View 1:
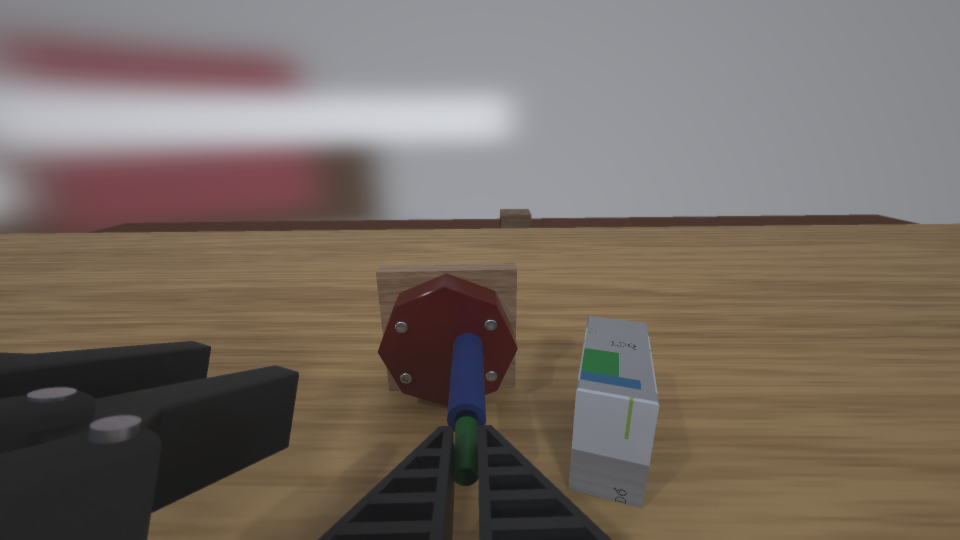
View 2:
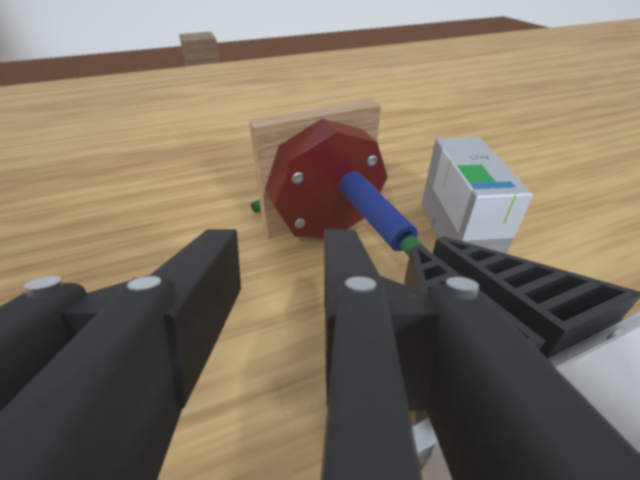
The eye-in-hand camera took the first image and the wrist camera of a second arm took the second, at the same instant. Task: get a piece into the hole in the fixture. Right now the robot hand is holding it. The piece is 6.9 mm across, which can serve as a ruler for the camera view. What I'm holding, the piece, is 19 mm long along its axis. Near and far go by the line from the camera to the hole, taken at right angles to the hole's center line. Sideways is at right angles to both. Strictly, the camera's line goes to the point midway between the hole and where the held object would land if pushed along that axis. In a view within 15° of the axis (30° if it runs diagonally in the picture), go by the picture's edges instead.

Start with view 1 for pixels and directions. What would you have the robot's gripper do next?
It's lined up and straight, so guide it straight in.
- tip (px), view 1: (466, 425)
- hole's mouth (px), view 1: (466, 419)
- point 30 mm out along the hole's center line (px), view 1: (464, 507)
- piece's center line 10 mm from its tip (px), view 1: (466, 450)
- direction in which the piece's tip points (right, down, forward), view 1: [-0.02, -0.34, 0.94]
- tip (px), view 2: (408, 243)
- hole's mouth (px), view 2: (404, 239)
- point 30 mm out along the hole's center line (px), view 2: (455, 293)
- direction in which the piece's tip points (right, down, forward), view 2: [-0.41, -0.60, 0.69]
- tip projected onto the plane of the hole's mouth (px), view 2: (404, 239)
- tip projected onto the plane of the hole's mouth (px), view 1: (466, 419)

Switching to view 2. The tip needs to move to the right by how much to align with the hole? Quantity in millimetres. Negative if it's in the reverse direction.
0
